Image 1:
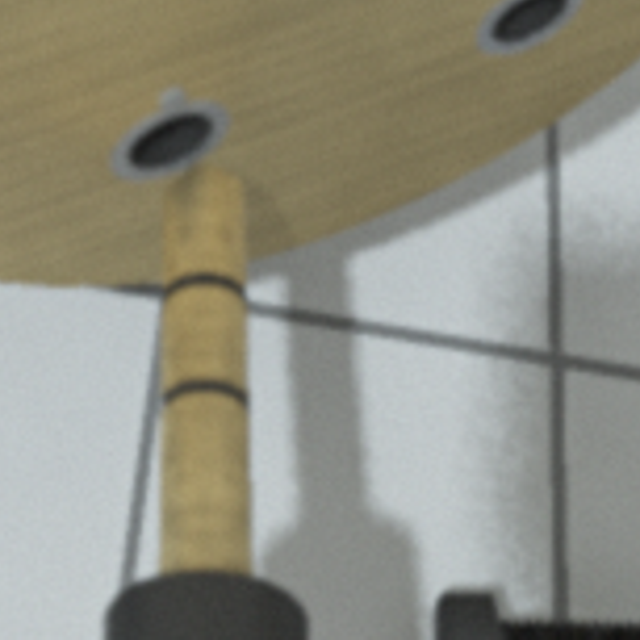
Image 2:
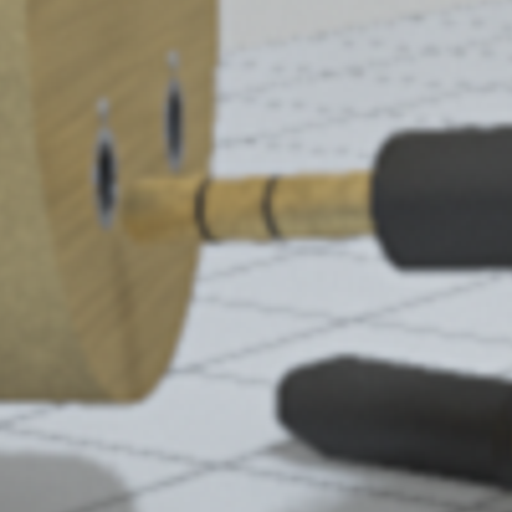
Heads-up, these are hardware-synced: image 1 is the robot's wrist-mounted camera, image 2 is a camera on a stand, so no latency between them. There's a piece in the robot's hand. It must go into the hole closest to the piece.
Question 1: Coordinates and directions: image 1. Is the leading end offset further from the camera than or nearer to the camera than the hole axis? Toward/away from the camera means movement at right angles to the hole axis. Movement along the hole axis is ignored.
Further
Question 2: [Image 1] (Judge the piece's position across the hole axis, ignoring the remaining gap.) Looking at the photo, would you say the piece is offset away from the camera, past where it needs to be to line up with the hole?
Yes
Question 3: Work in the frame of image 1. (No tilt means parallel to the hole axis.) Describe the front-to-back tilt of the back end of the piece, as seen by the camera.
Leaning toward the camera
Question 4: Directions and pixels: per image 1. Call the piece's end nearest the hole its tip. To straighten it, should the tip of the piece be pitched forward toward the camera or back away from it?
The tip should be pitched forward toward the camera.
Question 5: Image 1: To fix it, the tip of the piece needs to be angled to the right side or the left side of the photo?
It needs to be angled to the left side.
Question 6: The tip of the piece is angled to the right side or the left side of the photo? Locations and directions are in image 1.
It is angled to the right side.
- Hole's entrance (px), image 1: (170, 141)
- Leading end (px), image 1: (204, 183)
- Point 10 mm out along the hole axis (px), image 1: (216, 268)
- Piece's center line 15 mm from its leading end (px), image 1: (205, 382)
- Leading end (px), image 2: (134, 214)
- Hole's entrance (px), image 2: (105, 177)
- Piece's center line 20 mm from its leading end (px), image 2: (312, 206)
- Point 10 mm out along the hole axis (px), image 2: (209, 178)
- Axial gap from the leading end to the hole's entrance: 2 mm
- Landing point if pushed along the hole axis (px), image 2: (112, 214)
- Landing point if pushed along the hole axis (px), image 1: (195, 158)
